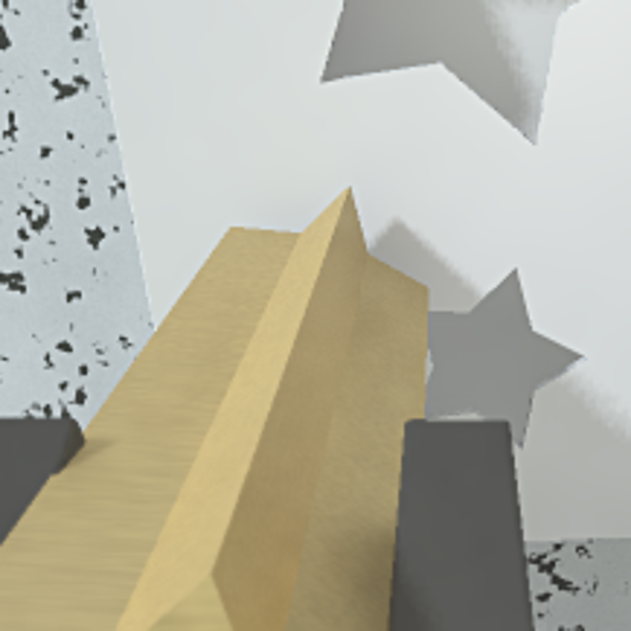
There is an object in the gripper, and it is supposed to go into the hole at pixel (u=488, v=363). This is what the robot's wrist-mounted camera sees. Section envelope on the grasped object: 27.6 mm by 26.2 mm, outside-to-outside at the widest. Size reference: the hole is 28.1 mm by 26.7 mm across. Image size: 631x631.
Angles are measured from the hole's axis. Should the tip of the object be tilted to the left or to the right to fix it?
The tip should be tilted to the right.

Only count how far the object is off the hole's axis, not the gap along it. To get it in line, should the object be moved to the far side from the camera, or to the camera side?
To the far side from the camera, 7.3 mm.

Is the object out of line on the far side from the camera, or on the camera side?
On the camera side, 7.3 mm.

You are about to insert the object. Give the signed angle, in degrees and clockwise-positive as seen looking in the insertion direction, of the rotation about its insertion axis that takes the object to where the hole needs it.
-3°

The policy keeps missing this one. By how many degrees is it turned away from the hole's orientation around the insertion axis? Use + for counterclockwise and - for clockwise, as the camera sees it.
-3°

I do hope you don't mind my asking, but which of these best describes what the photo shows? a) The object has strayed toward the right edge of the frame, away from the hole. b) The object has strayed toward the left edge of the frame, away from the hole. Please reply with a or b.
b
